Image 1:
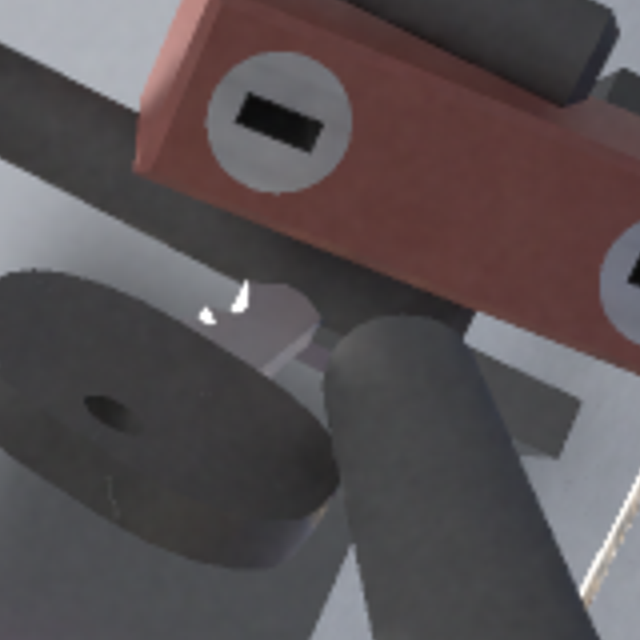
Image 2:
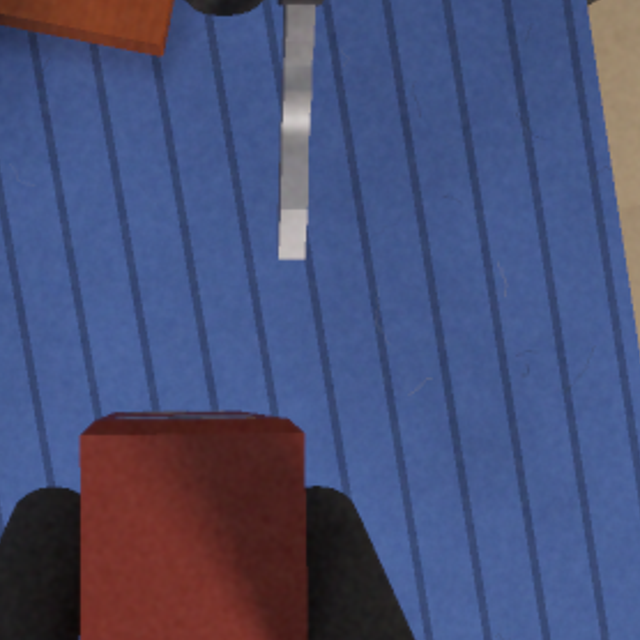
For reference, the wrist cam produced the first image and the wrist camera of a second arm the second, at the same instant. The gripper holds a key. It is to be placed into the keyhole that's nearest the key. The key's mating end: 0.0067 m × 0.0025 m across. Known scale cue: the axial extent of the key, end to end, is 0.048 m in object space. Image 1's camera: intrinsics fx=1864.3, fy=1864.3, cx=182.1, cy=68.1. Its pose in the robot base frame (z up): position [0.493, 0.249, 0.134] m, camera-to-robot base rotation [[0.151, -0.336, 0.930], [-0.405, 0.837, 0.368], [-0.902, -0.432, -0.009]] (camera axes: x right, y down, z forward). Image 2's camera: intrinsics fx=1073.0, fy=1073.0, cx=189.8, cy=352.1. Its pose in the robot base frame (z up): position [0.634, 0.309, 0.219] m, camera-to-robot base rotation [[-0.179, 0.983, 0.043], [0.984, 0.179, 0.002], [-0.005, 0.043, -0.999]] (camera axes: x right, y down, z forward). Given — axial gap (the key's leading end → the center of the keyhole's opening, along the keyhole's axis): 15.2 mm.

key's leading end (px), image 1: [288, 302]
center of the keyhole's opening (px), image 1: [279, 122]
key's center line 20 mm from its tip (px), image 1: [216, 355]
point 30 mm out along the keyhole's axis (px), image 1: [302, 221]
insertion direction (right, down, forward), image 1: [-0.01, -0.21, 0.98]
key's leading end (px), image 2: [290, 256]
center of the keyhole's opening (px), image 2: [185, 417]
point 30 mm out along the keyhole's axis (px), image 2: [182, 90]
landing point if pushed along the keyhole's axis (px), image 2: [293, 415]
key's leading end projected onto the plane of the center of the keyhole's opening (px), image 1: [278, 246]
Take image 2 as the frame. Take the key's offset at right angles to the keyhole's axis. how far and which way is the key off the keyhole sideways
10 mm right
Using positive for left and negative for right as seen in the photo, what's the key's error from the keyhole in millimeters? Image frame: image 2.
-10 mm
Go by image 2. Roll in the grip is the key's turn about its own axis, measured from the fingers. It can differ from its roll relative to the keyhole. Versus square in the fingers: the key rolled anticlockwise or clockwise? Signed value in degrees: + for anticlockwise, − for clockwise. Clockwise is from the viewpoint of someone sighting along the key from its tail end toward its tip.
-26
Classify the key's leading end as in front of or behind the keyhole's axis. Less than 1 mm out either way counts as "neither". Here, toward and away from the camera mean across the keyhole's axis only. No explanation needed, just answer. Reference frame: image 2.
behind
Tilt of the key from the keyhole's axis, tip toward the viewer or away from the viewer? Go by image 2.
away
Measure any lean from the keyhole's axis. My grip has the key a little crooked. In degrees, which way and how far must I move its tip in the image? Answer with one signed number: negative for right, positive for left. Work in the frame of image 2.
-2°
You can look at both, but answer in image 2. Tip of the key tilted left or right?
Left
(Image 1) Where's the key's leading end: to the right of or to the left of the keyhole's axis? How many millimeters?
left, 2 mm
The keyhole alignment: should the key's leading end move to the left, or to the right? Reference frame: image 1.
right
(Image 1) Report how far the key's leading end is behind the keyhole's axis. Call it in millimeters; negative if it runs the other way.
11
